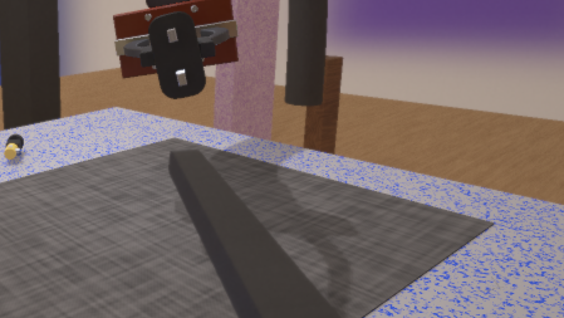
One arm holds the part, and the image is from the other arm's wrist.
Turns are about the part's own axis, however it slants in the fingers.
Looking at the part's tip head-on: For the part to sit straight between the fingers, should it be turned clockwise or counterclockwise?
clockwise
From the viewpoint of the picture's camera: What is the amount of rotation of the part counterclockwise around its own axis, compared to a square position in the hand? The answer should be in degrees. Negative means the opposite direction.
4
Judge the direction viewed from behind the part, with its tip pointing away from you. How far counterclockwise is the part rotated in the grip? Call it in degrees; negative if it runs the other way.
-4
